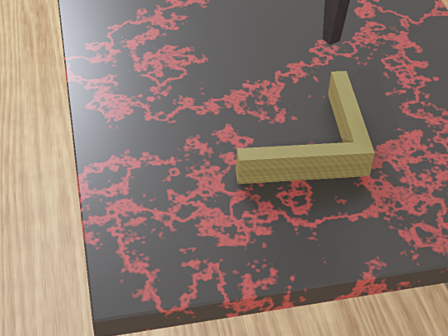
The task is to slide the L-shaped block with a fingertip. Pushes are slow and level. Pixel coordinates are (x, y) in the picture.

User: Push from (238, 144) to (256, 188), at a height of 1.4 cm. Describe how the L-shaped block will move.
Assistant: It slides, and turns counterclockwise by about 20° (seen from above).
